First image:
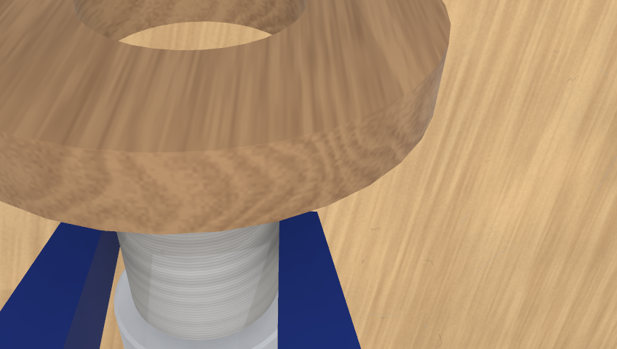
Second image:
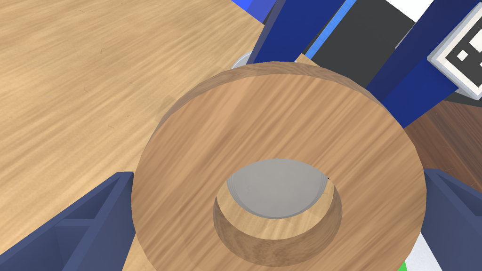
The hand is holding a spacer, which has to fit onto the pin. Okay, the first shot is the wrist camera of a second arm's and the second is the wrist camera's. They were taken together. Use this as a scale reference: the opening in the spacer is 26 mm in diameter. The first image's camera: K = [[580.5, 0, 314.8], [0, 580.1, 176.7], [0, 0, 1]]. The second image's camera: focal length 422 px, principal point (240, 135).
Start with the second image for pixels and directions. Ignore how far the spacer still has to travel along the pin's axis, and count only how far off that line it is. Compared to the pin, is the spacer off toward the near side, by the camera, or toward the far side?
Toward the near side, 1.8 mm.
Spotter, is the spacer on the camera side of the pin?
Yes
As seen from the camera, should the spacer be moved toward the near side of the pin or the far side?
far
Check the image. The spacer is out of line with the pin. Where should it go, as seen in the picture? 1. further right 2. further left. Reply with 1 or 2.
1
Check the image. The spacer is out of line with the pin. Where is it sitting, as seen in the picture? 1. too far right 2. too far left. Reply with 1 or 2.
2
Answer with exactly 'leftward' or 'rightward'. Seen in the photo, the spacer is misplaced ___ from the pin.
leftward
